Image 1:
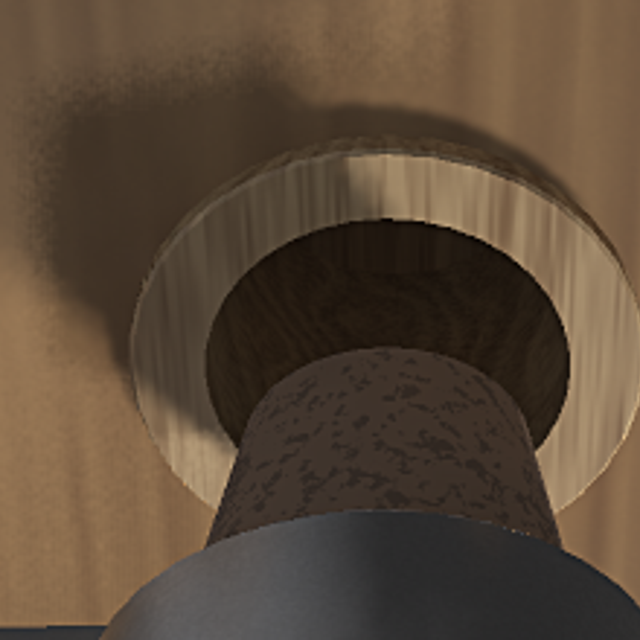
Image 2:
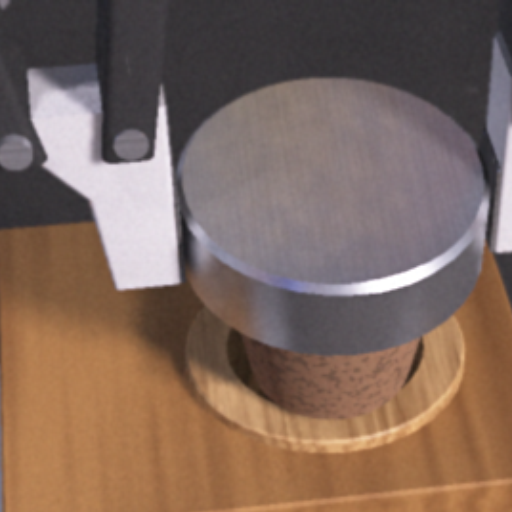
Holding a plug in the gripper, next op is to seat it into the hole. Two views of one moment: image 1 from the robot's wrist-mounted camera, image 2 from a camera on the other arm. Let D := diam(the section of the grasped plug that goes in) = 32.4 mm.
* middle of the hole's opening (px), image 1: [388, 372]
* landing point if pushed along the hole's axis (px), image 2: [330, 371]
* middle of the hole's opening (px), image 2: [325, 344]
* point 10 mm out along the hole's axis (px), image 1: [385, 448]
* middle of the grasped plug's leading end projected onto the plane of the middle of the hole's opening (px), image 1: [388, 431]
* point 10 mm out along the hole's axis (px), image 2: [324, 297]
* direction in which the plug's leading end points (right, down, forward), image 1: [-0.03, -0.52, 0.85]
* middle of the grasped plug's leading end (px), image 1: [387, 452]

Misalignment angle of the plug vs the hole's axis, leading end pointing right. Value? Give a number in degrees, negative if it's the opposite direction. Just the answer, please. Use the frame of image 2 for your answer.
-1
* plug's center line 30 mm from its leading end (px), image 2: [333, 221]

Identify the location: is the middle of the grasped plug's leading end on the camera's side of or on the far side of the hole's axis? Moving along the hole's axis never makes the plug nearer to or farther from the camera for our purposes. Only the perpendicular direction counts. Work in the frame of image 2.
camera's side

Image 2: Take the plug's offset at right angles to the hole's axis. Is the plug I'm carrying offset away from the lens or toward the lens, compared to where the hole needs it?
It's offset toward the lens.
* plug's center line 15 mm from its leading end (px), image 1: [384, 593]
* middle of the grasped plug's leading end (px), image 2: [330, 358]

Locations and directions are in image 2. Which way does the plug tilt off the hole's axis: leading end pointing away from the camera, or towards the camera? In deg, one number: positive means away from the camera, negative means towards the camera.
7

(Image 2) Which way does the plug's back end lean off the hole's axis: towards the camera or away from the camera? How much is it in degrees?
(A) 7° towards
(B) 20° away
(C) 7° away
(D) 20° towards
A

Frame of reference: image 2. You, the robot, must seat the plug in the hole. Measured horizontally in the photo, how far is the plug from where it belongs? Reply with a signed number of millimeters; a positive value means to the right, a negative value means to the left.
+0.8 mm

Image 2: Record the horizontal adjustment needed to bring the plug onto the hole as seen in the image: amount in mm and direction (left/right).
0.8 mm left
